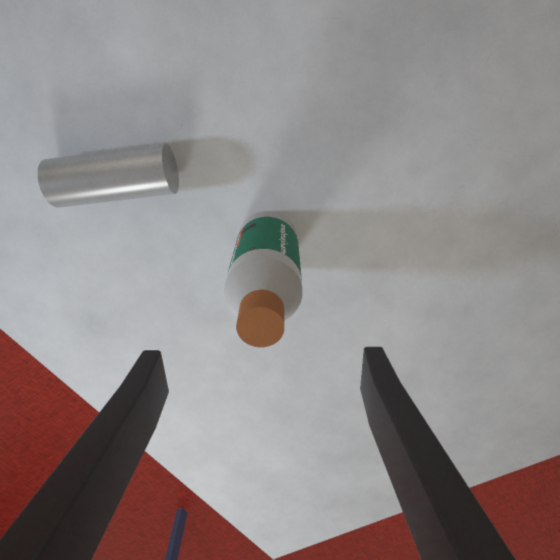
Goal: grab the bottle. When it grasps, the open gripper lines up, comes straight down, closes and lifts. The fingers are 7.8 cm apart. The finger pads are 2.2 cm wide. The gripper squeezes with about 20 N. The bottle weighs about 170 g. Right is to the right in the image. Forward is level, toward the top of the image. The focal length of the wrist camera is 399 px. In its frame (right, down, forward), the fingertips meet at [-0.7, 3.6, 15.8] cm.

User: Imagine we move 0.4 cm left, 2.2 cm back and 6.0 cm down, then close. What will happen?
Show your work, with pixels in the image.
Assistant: Open fingertips: [190, 330] and [330, 328]
Their height above the table: 14.2 cm
Way in: clear.
Between the pads: nothing. They close 0.7 cm short of it.
Answer: The fingers miss it, and close on air.
